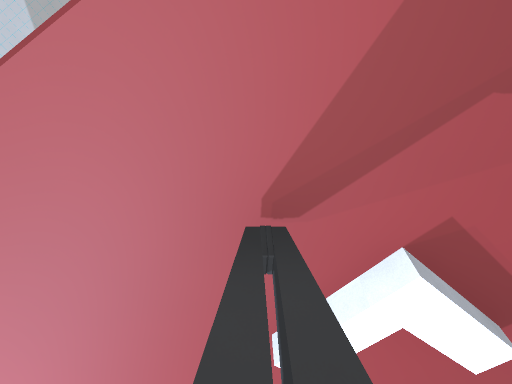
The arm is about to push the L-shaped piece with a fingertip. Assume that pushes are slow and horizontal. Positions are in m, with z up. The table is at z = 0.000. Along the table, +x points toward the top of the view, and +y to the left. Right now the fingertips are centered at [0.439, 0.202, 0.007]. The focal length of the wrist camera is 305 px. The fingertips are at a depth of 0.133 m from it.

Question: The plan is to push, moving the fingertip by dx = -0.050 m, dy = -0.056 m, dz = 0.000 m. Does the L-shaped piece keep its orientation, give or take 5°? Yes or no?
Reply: Yes

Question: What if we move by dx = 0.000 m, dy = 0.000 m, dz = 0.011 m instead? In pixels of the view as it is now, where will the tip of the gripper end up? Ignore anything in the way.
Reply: [266, 251]

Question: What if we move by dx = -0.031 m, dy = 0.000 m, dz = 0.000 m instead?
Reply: [263, 281]

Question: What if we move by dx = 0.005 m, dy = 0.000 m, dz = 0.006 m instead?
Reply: [265, 234]

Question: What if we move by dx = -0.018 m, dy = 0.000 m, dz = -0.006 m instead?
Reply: [263, 253]

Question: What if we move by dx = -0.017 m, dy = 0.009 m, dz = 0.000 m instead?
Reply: [244, 261]

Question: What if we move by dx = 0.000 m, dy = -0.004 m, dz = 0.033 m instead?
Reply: [281, 296]
